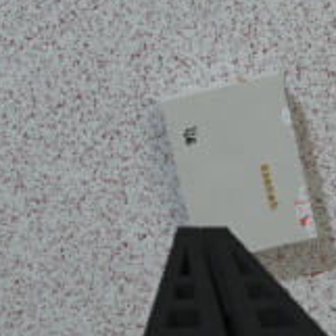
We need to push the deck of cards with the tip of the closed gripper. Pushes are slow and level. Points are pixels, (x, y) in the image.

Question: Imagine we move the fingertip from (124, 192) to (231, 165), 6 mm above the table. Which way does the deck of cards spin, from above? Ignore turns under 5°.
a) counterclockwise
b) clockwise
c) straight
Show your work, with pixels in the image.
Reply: In the image, it goes mostly right.
The center of mass is at (237, 166).
The push's line passes through the center of mass.
Pushing right, through the center of mass, slides it with almost no turn.
Answer: c
